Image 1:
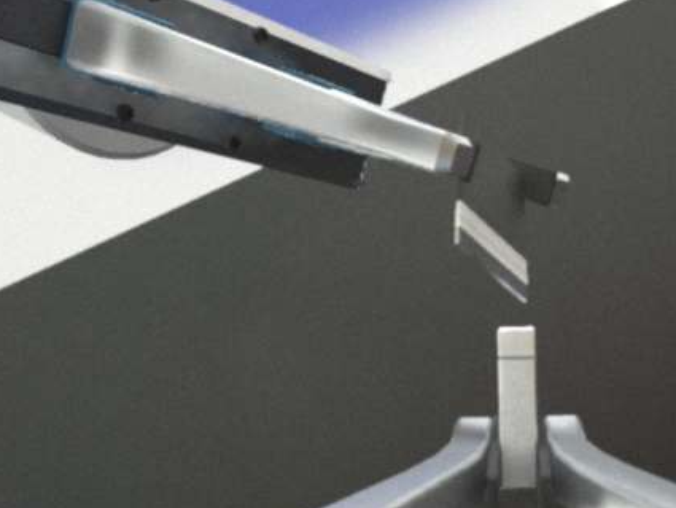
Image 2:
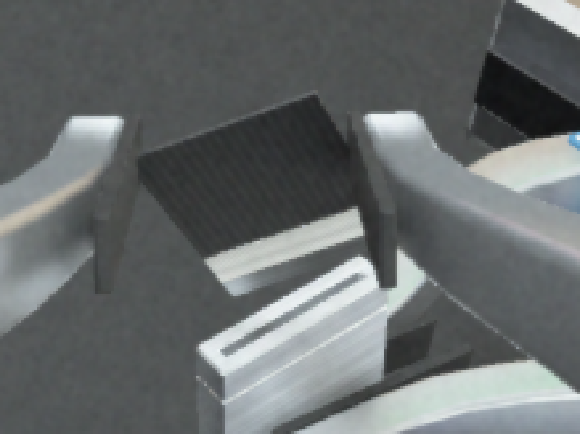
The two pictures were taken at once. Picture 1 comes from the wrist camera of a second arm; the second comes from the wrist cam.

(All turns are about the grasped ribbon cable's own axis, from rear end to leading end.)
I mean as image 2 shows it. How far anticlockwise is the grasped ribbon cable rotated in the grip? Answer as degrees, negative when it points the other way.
7

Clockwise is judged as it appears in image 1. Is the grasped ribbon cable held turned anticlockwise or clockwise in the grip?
clockwise

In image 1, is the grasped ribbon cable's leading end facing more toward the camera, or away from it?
toward
